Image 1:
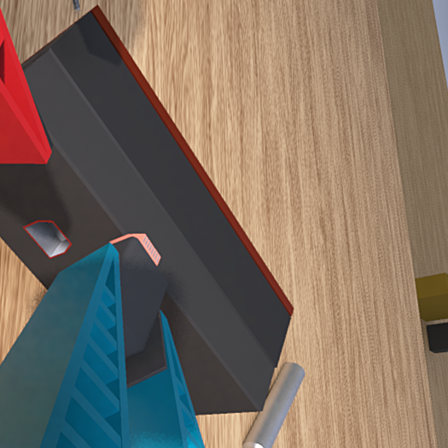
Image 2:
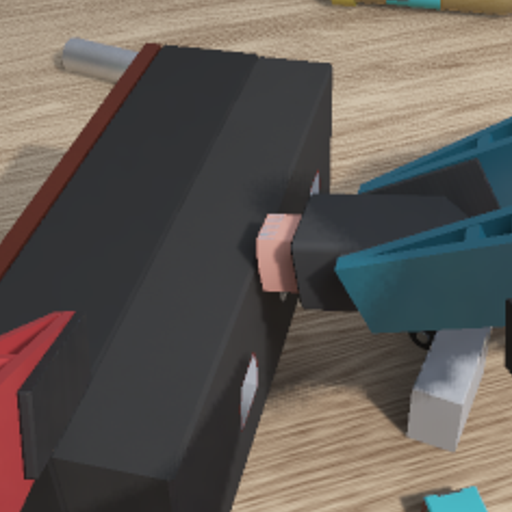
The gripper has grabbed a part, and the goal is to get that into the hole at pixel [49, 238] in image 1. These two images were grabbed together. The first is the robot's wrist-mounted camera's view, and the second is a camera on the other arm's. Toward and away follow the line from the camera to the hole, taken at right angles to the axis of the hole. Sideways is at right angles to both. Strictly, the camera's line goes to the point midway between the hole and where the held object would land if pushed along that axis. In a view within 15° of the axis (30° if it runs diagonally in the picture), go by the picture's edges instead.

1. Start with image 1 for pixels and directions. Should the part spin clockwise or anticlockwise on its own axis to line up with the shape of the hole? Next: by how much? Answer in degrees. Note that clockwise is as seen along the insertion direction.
Anticlockwise, 2.4°
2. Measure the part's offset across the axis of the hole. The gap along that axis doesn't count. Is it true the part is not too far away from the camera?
Yes
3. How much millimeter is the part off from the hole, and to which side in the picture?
26.4 mm to the right
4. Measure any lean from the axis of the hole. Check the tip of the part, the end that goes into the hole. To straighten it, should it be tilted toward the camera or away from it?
Toward the camera
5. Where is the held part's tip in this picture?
[136, 251]
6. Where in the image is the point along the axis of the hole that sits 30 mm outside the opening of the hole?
[4, 298]
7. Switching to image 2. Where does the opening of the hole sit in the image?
[248, 389]
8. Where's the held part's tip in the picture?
[266, 249]
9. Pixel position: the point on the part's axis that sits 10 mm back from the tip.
[310, 250]
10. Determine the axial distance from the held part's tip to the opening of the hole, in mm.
1.1 mm
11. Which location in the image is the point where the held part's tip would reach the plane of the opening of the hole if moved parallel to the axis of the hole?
[261, 248]
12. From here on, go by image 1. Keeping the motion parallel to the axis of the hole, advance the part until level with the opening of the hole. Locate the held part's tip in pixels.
[138, 248]
